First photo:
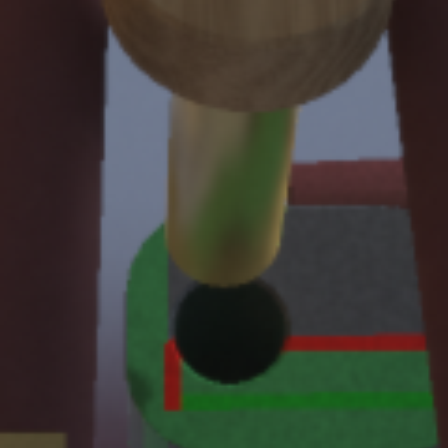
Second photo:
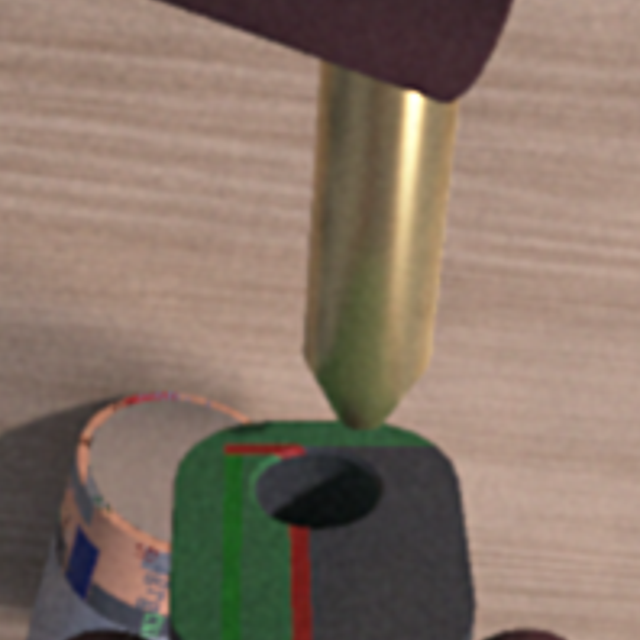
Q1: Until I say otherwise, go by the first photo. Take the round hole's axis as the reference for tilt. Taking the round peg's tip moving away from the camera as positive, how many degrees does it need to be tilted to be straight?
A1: 2°
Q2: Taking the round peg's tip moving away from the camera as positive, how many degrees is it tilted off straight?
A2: -2°
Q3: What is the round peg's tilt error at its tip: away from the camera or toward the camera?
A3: The tip is off by 2° toward the camera.
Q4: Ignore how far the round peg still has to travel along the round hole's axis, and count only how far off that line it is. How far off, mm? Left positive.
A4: 1 mm
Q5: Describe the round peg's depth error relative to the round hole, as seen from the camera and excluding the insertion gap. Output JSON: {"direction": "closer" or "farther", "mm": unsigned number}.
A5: {"direction": "farther", "mm": 4}
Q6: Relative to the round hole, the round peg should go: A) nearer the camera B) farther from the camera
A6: A
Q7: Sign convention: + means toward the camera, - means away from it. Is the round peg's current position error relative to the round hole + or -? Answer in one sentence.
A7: The error is -.
